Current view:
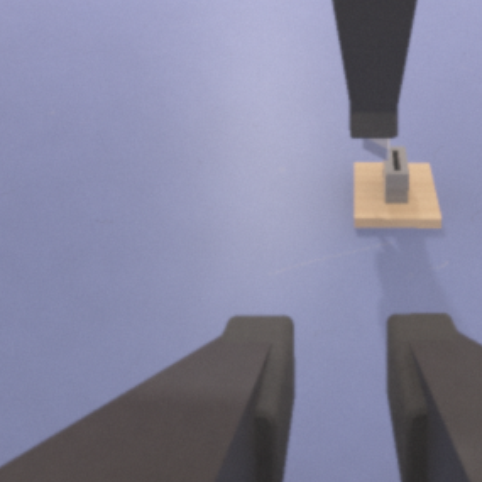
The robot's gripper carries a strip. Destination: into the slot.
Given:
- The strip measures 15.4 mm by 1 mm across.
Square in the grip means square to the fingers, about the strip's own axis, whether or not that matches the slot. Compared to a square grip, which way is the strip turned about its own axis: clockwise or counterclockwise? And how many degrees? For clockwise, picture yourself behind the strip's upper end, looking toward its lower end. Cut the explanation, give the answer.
counterclockwise, 28 deg
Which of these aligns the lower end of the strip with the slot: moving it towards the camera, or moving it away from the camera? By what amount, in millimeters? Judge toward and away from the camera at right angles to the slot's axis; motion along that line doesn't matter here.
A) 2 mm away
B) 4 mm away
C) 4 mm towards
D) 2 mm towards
A
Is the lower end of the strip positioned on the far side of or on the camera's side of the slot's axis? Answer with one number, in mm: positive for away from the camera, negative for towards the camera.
-2
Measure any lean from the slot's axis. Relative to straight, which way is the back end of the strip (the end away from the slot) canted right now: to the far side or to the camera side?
Far side
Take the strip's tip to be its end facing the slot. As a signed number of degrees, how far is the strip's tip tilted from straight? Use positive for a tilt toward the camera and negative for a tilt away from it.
+7°
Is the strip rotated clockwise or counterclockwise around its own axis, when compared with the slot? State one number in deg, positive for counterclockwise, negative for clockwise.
+28
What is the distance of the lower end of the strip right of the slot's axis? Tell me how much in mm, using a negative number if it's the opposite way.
-7
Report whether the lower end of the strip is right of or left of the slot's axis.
left
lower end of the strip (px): [375, 154]
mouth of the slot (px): [396, 159]
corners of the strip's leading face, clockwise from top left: [362, 148], [365, 147], [389, 160], [386, 161]
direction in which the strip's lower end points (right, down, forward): [-0.02, 0.93, 0.36]
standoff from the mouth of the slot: 3 mm
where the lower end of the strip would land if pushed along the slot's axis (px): [375, 161]
